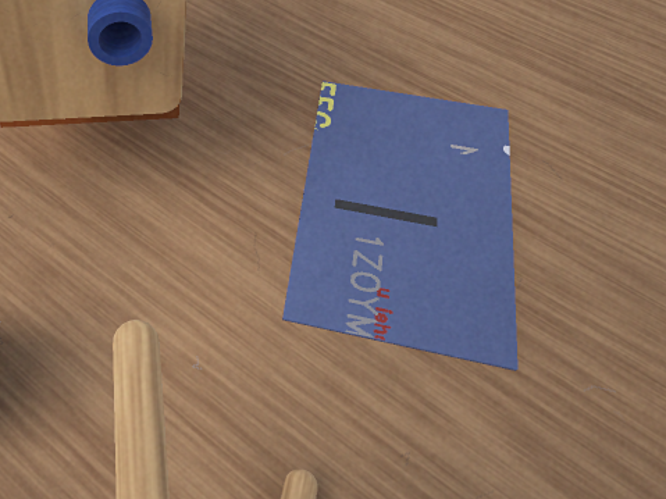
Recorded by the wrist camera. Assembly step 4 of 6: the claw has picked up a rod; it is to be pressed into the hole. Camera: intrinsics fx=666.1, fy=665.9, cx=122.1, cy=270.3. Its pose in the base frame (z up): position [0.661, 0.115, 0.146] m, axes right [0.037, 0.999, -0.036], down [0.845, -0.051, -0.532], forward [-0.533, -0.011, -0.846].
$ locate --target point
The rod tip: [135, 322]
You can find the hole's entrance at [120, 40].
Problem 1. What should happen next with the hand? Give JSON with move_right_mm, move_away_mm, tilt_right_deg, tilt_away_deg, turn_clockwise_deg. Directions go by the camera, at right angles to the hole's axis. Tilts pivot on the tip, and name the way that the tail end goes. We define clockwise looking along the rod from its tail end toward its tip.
{"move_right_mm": 0.0, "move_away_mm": 0.0, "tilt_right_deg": 0, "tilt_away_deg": 0, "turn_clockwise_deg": 0}
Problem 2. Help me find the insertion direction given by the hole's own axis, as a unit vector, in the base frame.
[-1.00, 0.00, 0.00]
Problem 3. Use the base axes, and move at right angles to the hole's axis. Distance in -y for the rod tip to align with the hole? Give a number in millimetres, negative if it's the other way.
0.0
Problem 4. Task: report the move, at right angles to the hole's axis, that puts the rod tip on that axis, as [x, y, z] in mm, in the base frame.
[0.0, 0.0, 0.0]
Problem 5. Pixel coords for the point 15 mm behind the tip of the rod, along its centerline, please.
[139, 419]
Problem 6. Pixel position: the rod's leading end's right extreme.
[145, 322]
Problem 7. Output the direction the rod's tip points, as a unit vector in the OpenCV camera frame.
[-0.03, -0.84, 0.54]
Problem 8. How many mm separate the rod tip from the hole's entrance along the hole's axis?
63.8 mm
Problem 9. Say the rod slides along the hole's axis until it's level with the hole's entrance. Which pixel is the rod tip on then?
[120, 39]
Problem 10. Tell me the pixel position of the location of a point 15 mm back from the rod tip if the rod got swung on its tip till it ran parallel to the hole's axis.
[140, 420]
